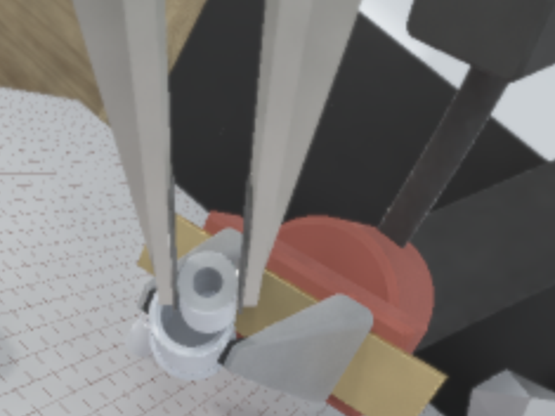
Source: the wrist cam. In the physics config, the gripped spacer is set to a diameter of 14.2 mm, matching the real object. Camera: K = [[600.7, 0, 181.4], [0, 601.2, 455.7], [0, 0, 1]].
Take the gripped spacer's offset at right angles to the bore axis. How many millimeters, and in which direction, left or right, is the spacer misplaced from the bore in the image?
4.3 mm, right

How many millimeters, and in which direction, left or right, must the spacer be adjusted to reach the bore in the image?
4.3 mm, left

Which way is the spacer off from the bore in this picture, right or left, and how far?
Right, 4.3 mm

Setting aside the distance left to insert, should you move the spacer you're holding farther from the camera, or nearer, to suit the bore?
Nearer

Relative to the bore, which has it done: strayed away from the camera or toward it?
away

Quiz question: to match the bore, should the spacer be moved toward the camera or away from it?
Toward it
